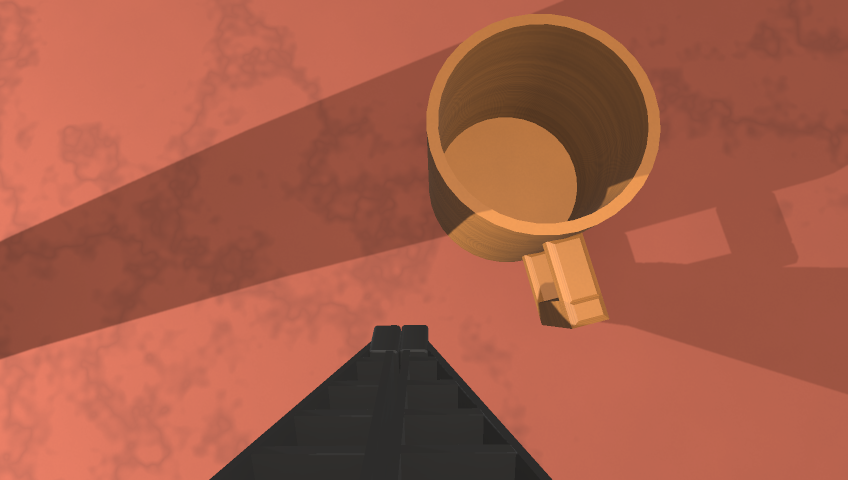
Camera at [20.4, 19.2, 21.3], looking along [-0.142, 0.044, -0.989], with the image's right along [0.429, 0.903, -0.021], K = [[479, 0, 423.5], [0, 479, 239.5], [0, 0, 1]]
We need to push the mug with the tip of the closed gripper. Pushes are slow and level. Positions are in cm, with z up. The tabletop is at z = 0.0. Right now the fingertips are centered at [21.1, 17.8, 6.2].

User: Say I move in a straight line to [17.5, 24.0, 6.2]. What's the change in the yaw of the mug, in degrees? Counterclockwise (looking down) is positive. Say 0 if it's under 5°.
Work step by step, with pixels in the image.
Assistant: The push goes from [402, 353] to [529, 166].
In the image, it goes mostly up.
The center of mass is at [522, 179]. Projected to the push's height, it's at [538, 154].
The push's line passes through the center of mass.
Pushing up, through the center of mass, slides it with almost no turn.
Answer: 0

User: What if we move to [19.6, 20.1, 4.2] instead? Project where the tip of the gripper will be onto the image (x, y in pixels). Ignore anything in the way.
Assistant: [448, 281]
